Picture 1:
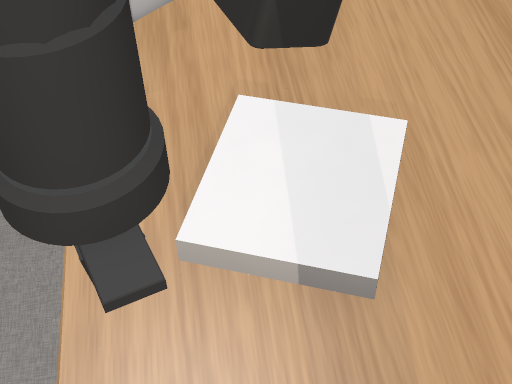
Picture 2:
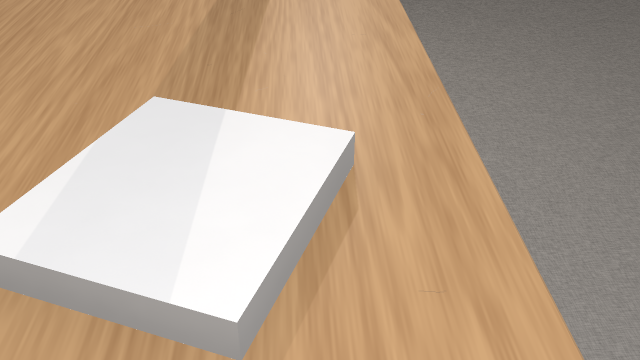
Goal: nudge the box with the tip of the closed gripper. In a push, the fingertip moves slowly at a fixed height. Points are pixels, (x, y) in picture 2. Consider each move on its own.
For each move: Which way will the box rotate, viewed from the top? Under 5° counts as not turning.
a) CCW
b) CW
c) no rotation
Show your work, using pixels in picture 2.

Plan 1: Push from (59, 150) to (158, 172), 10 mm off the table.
Center of mass: (187, 197)
Looking along the push, its line passes 17 mm left of the center of mass.
Pushing on the left turns it clockwise.
Answer: b

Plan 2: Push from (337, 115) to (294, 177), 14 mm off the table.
Center of mass: (187, 197)
Looking along the push, its line passes 47 mm left of the center of mass.
Pushing on the left turns it clockwise.
Answer: b

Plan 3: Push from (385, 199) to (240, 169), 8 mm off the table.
Center of mass: (187, 197)
Looking along the push, its line passes 38 mm right of the center of mass.
Pushing on the right turns it counterclockwise.
Answer: a

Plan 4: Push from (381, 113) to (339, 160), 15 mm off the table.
Center of mass: (187, 197)
Looking along the push, its line passes 57 mm left of the center of mass.
Pushing on the left turns it clockwise.
Answer: b

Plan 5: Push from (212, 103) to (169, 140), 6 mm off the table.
Center of mass: (187, 197)
Looking along the push, its line passes 46 mm right of the center of mass.
Pushing on the right turns it counterclockwise.
Answer: a

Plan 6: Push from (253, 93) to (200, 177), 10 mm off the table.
Center of mass: (187, 197)
Looking along the push, its line passes 1 mm right of the center of mass.
That leaves almost no lever to turn it.
Answer: c

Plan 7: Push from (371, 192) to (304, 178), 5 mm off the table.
Center of mass: (187, 197)
Looking along the push, its line passes 45 mm right of the center of mass.
Pushing on the right turns it counterclockwise.
Answer: a

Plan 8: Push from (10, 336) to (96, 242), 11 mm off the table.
Center of mass: (187, 197)
Looking along the push, its line passes 26 mm left of the center of mass.
Pushing on the left turns it clockwise.
Answer: b
